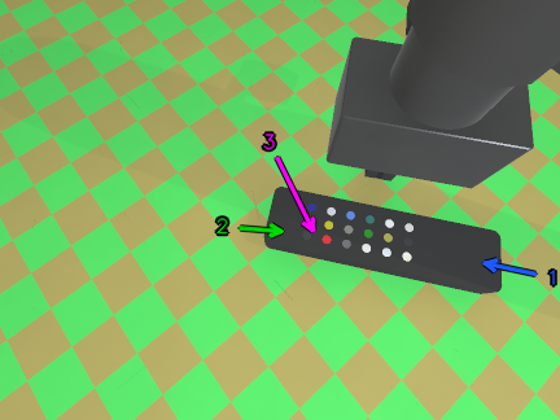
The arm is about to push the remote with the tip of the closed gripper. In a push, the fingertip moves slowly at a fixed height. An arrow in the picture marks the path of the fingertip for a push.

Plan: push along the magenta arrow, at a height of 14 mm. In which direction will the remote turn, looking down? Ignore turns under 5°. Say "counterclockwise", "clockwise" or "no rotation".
counterclockwise

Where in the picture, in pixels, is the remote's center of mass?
(379, 239)

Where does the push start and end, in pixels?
From (277, 158) to (312, 230)
